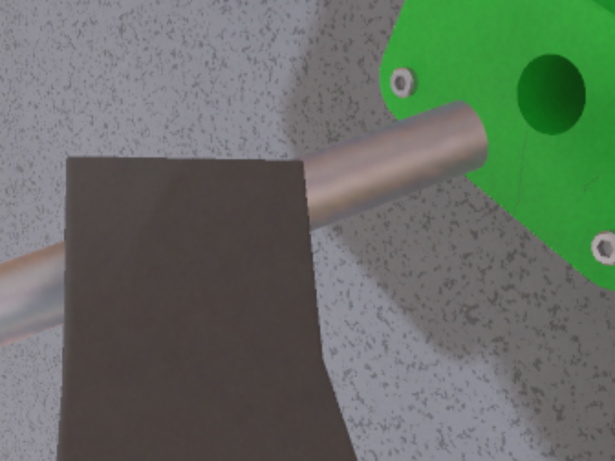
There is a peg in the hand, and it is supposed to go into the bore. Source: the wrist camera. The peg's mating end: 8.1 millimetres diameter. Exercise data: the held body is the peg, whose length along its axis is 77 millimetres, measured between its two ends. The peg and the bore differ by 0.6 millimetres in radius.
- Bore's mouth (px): (550, 94)
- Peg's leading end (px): (465, 134)
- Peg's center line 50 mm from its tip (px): (44, 289)
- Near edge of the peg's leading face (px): (485, 132)
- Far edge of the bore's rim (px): (517, 101)
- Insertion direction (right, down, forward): [0.85, -0.21, 0.48]
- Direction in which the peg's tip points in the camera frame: [0.92, -0.34, 0.17]
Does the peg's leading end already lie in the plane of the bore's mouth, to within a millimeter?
No
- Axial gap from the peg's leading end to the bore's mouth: 13.1 mm
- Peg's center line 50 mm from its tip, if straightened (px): (77, 218)
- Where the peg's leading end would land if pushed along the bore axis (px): (543, 118)
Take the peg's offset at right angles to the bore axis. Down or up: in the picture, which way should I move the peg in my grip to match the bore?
up
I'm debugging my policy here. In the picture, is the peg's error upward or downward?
Downward
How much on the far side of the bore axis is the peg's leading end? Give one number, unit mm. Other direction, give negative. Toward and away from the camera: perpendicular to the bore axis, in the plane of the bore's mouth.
1.4
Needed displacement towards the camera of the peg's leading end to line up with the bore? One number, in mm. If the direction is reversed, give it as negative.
1.4
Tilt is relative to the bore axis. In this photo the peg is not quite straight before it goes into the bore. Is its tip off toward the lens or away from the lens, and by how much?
Toward the lens, 18°
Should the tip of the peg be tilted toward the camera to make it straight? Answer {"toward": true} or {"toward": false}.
{"toward": false}
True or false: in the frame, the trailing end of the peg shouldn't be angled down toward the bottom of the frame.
True
